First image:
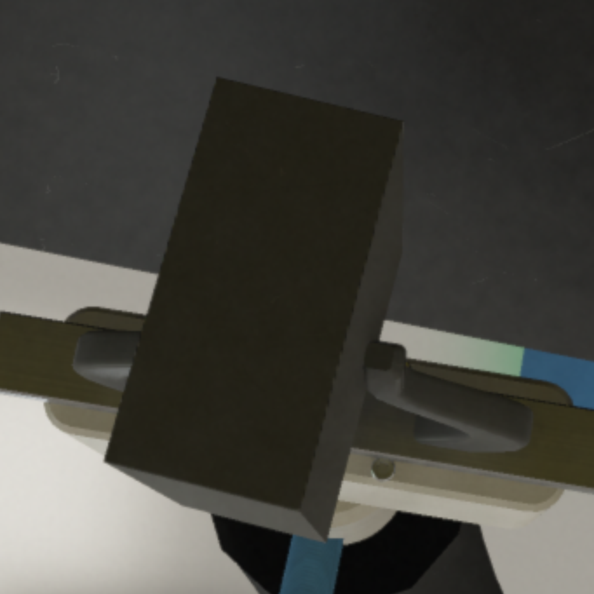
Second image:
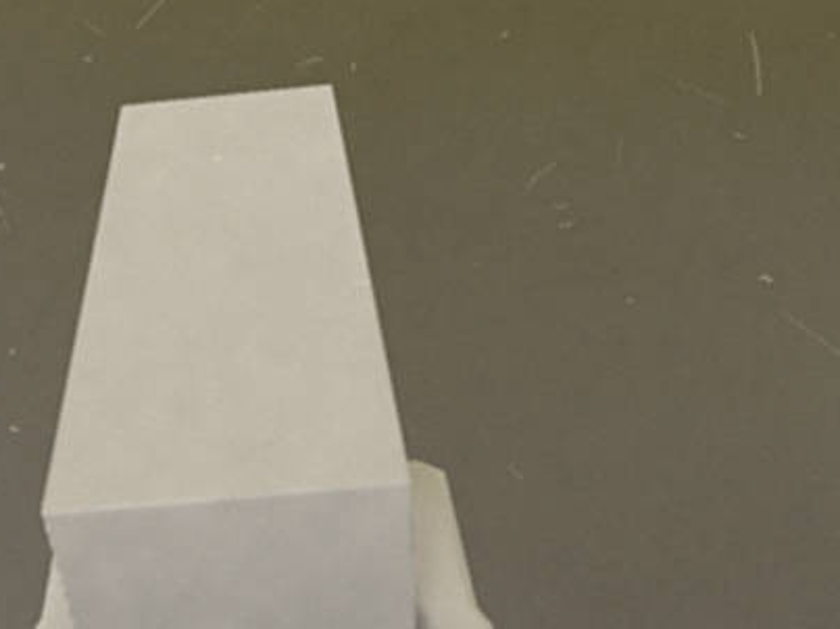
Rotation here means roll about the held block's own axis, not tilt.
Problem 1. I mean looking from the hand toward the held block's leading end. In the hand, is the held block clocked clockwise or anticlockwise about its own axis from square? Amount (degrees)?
anticlockwise, 4.6°

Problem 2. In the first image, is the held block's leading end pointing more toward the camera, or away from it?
toward
